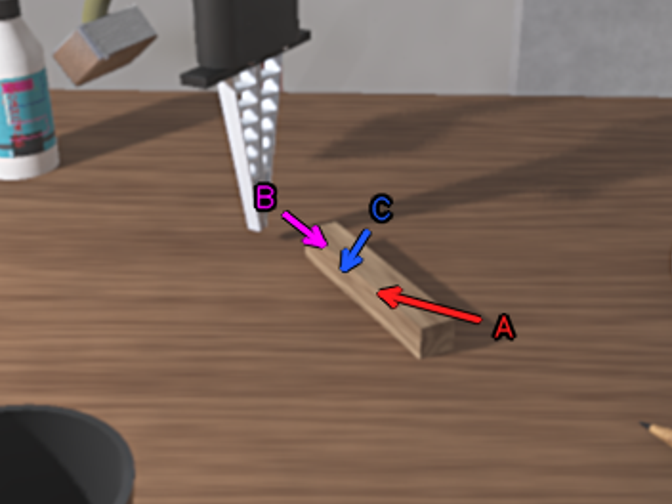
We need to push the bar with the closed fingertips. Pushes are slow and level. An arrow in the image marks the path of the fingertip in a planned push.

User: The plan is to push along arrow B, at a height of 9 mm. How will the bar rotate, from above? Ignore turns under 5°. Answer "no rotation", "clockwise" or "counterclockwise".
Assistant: no rotation
